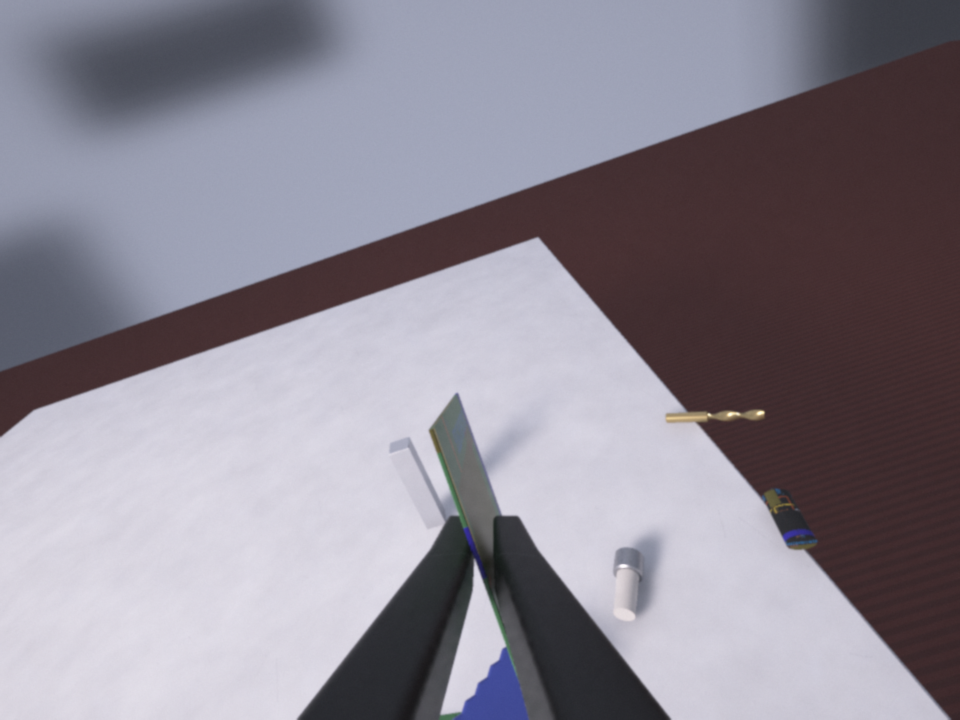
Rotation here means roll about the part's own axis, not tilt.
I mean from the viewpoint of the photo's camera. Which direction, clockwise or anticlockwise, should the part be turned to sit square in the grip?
Clockwise
